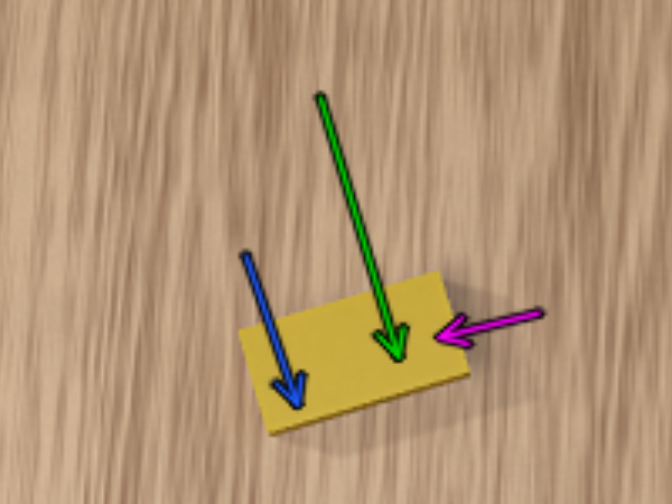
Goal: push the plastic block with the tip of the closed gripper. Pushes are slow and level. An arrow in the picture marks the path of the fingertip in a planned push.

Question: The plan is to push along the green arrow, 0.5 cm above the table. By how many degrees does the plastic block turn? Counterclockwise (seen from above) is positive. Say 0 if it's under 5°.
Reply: -26
